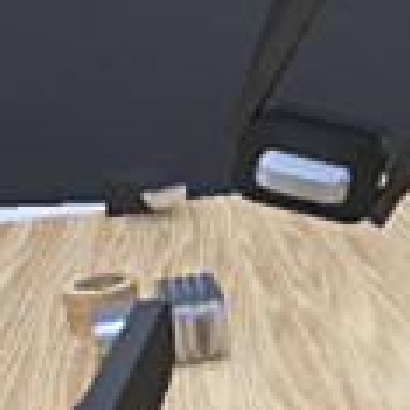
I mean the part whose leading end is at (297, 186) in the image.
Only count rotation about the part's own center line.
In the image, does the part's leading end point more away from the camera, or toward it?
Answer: Toward

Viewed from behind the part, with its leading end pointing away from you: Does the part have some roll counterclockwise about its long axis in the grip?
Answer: No
